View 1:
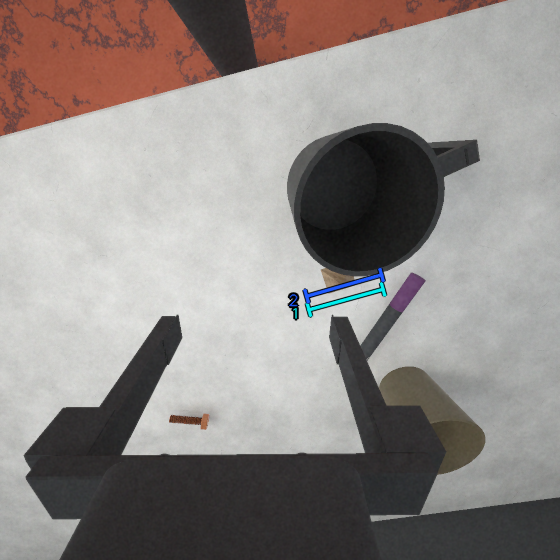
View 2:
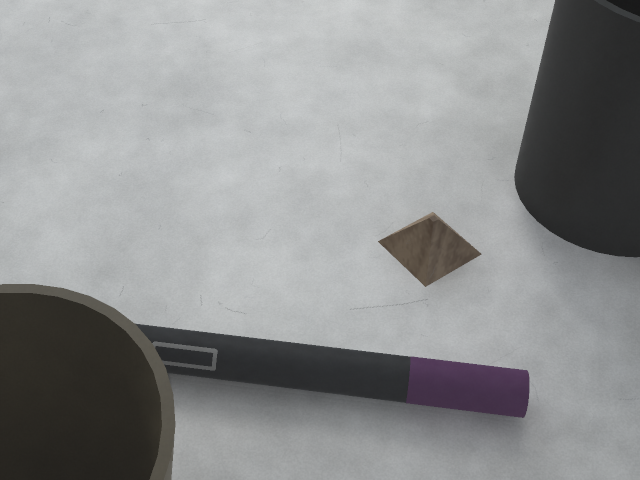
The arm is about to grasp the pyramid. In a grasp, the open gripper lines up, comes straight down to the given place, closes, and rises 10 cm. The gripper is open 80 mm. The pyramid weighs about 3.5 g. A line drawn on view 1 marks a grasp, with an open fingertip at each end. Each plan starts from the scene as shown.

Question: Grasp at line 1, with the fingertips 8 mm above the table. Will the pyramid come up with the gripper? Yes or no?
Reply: No

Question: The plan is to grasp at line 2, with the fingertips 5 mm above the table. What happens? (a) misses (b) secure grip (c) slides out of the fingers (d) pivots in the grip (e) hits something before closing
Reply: c
